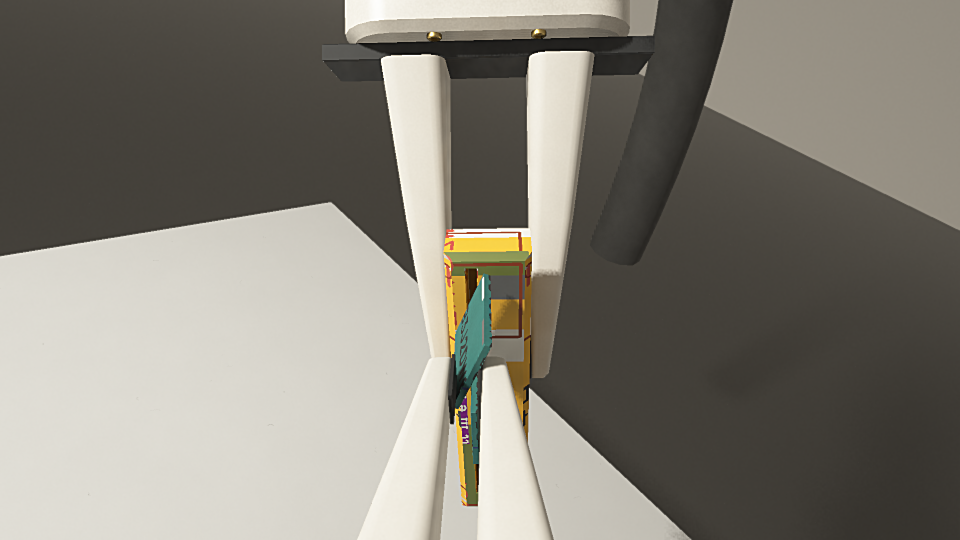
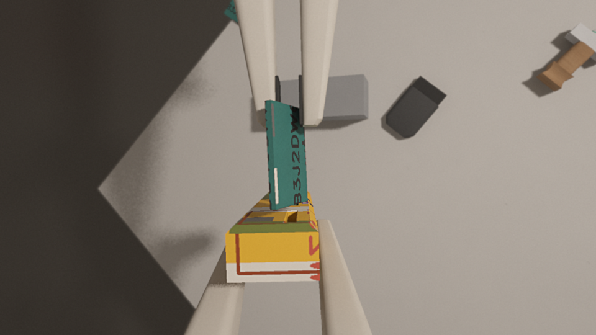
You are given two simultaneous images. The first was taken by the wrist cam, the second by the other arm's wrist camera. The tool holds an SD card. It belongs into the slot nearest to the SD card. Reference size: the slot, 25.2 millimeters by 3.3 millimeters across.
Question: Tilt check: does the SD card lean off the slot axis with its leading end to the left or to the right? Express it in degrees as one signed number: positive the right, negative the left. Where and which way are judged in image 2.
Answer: 1
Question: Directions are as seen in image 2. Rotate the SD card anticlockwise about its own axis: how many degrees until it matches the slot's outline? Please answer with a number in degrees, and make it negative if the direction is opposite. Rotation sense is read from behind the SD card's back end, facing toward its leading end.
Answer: 23
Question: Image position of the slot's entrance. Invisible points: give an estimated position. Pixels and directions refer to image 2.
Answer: [291, 215]
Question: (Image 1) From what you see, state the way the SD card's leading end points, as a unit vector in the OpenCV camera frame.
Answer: [0.00, -0.57, 0.82]
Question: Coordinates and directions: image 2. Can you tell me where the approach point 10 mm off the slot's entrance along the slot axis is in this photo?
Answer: [290, 185]
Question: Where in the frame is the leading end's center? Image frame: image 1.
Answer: [472, 304]
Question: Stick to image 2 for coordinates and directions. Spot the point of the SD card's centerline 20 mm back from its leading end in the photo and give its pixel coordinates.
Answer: [287, 142]
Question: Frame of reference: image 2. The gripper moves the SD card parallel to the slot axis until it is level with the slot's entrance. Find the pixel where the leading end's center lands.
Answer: [290, 216]
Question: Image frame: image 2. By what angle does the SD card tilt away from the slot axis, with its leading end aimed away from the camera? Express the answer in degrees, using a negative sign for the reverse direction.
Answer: -1
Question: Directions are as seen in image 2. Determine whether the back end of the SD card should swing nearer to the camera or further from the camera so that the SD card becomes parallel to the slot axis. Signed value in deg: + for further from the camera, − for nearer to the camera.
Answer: -1
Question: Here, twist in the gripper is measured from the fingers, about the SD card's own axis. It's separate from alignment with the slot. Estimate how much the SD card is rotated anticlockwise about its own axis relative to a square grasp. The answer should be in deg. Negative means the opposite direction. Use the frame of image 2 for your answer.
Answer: -23
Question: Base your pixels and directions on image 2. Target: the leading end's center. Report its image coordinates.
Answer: [290, 205]
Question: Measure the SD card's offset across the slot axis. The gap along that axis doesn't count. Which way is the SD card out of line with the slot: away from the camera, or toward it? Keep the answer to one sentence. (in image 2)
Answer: It is out of line toward the camera.
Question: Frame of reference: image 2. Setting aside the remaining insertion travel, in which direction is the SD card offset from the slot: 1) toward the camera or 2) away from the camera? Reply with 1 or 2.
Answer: 1
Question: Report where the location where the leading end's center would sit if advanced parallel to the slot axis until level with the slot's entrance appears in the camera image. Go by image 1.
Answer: [472, 297]
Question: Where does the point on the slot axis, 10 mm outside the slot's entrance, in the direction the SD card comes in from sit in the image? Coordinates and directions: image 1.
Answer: [471, 323]
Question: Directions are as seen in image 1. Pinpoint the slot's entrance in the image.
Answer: [472, 303]
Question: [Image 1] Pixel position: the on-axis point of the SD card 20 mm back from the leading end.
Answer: [471, 348]
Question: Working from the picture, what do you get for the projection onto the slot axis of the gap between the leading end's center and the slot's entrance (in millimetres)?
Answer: 3.7 mm
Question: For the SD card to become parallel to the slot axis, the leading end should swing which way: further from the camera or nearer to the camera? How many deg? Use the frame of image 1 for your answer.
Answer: further, 1°
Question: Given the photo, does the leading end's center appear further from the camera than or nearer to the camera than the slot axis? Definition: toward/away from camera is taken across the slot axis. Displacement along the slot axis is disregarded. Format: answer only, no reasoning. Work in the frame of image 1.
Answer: nearer
